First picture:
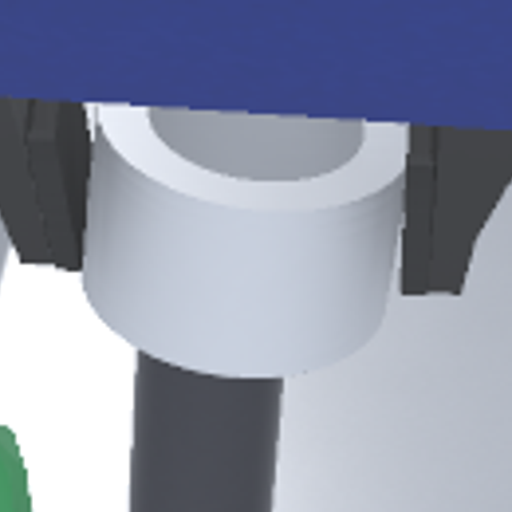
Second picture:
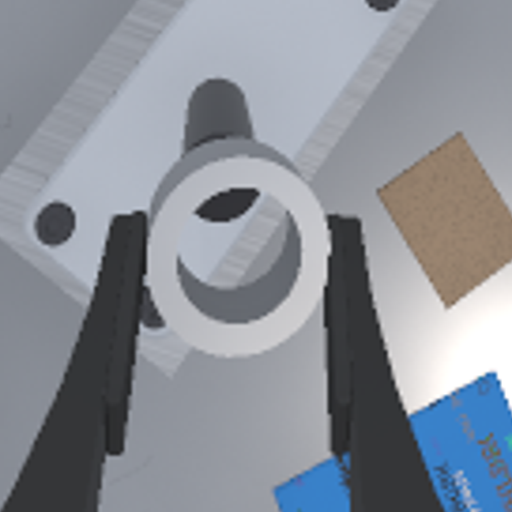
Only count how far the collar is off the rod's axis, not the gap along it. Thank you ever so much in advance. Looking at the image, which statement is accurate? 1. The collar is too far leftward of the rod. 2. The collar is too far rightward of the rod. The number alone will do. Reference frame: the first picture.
2
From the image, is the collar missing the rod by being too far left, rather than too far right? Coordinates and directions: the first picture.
No
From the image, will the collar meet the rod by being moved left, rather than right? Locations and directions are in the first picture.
Yes
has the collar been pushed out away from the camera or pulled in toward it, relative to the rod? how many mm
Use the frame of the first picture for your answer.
pulled in toward the camera, 5.5 mm
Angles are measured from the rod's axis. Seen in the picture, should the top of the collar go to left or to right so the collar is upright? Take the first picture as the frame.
left
